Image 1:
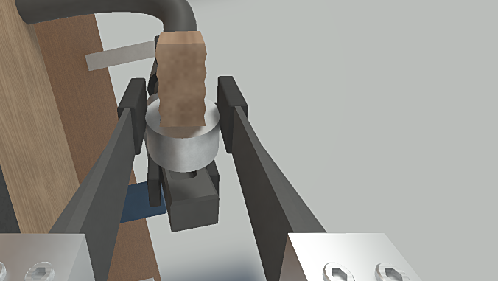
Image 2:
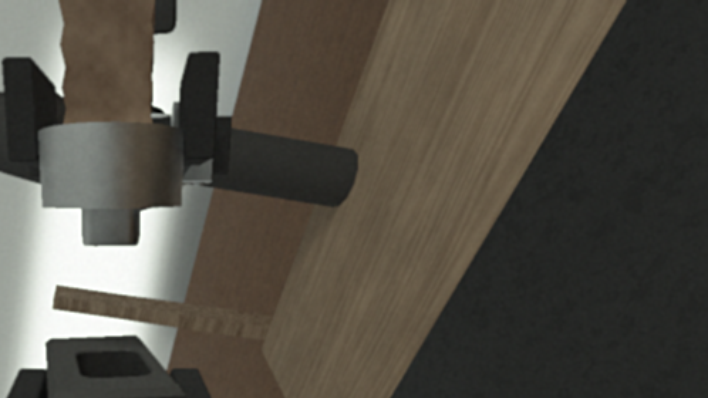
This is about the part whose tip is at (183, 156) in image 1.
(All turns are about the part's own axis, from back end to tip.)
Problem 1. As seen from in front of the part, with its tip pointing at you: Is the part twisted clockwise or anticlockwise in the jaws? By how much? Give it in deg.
0°
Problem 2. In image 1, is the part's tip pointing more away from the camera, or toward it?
Away
